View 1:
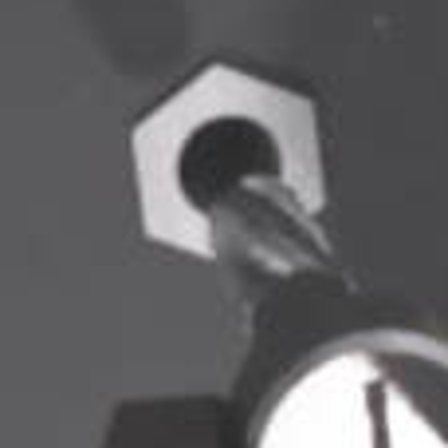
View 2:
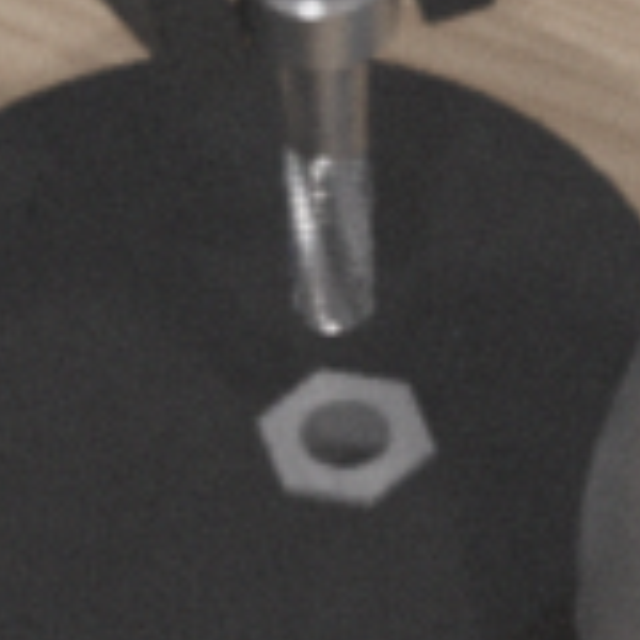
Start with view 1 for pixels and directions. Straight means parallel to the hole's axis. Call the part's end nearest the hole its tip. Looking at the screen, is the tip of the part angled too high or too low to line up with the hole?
Too high

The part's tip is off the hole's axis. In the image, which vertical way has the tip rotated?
Up

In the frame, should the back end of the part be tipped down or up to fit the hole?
up

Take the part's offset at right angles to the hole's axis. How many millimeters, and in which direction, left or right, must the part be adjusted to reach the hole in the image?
0.6 mm, right
